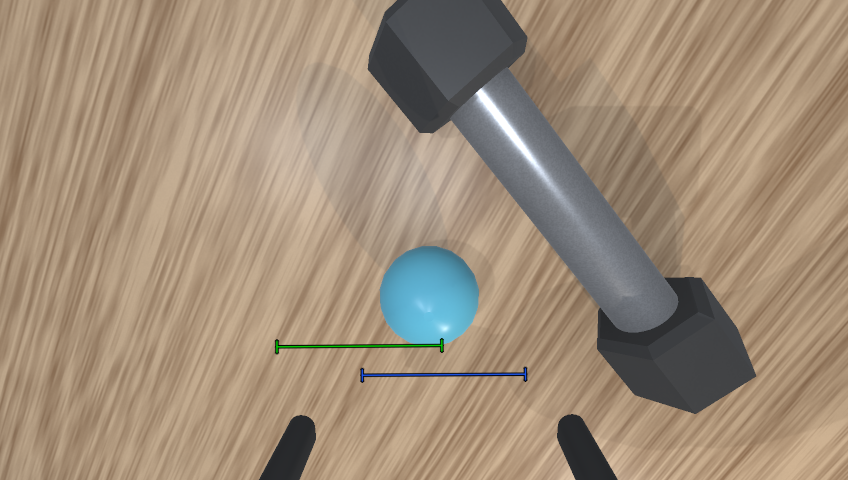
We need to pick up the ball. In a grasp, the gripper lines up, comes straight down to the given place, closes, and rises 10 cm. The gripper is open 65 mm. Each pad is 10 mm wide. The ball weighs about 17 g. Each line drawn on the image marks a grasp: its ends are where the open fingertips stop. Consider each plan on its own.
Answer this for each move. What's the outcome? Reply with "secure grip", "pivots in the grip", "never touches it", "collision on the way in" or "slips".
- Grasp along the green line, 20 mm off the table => collision on the way in
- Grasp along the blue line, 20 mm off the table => never touches it
